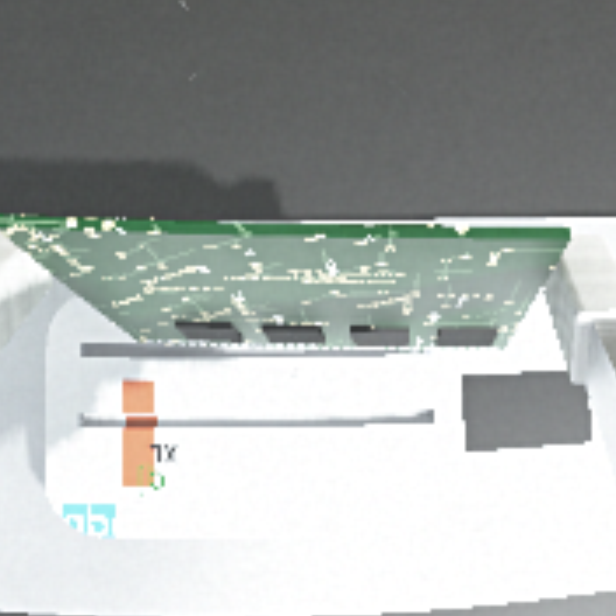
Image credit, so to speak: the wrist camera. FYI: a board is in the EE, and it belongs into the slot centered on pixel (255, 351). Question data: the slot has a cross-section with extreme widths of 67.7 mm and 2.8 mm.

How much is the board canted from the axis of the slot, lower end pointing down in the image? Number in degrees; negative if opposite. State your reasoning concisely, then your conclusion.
Lower end at (318, 345)
50 mm back along its center line: (288, 272)
If it were straight, that would be at (344, 296)
The difference has a component of 23.0 px up in the image
At about 7.61 px/mm, that's 23.0 / 7.61 = 3.0 mm
Its top leans asin(3.0 / 50) = 3° that way, so its lower end points down in the image
Answer: 3

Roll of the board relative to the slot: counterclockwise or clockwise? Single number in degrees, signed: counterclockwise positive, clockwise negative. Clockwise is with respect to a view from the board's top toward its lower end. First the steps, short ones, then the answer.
Across its lower end, its midline runs from (145, 338) to (497, 346)
Matched to the slot, that would run from (145, 349) to (496, 336)
So it's rolled about 4° clockwise
Answer: -4

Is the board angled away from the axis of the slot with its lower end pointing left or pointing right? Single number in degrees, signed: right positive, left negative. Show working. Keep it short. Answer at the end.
Lower end at (318, 345)
50 mm back along its center line: (288, 272)
If it were straight, that would be at (344, 296)
The difference has a component of 56.0 px left
At about 7.76 px/mm, that's 56.0 / 7.76 = 7.2 mm
Its top leans asin(7.2 / 50) = 8° that way, so its lower end points right
Answer: 8

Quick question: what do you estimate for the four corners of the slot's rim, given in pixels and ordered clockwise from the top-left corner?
(80, 342), (430, 340), (431, 354), (80, 356)

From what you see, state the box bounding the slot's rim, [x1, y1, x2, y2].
[80, 340, 431, 356]

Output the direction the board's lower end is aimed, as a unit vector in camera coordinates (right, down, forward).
[0.00, 0.41, 0.91]

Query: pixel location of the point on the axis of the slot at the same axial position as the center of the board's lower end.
(255, 344)

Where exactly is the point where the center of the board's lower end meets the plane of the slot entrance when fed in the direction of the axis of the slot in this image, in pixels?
(315, 352)
